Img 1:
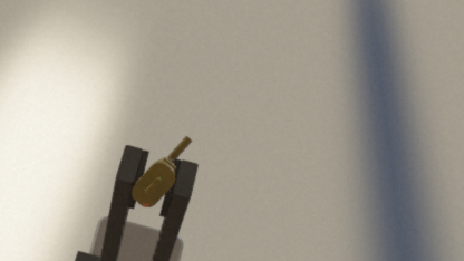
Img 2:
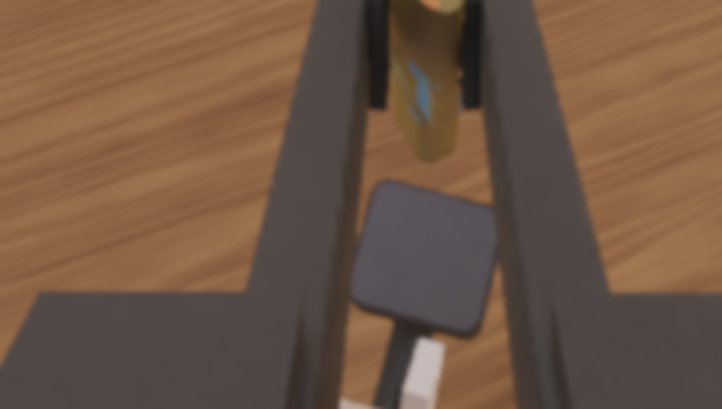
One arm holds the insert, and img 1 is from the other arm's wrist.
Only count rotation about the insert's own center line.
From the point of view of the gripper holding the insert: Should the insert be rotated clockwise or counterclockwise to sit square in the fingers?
Clockwise
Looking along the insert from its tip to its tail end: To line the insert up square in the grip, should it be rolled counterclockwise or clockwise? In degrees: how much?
Counterclockwise, 27 deg
